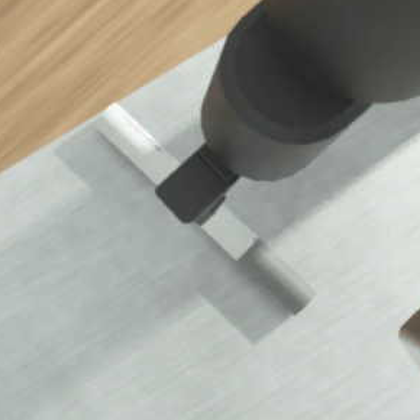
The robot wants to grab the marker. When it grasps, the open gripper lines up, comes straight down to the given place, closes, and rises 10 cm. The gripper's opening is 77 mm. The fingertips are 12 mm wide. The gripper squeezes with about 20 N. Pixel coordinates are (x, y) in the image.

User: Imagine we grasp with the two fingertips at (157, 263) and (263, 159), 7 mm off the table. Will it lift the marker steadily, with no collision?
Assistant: Yes
